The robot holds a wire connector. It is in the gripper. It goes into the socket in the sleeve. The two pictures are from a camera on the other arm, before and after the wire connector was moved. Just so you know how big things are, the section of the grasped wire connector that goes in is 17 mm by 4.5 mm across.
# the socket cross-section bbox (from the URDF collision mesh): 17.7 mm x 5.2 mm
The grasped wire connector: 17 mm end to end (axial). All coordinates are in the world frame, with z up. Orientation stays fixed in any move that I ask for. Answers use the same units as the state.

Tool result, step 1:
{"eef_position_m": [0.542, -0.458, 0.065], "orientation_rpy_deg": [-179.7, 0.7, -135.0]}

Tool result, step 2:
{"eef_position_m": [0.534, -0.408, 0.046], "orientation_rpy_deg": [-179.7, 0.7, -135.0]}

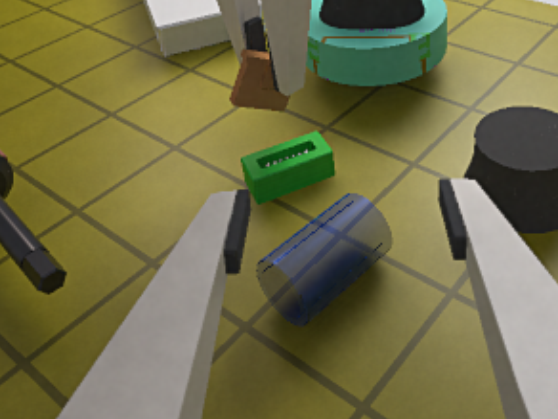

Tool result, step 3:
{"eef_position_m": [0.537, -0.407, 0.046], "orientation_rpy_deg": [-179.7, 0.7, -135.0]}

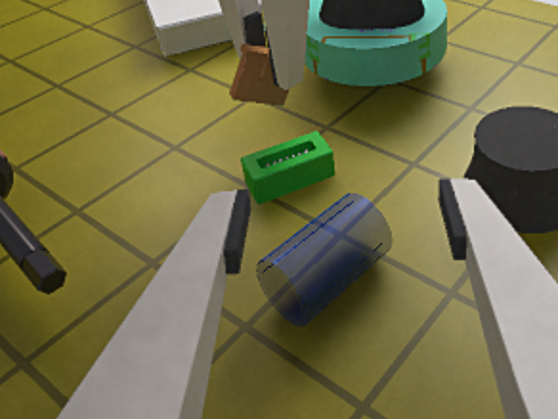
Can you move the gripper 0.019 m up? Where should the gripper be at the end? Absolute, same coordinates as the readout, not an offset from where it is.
[0.537, -0.407, 0.065]
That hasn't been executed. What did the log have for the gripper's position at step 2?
[0.534, -0.408, 0.046]
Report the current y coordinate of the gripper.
-0.407 m
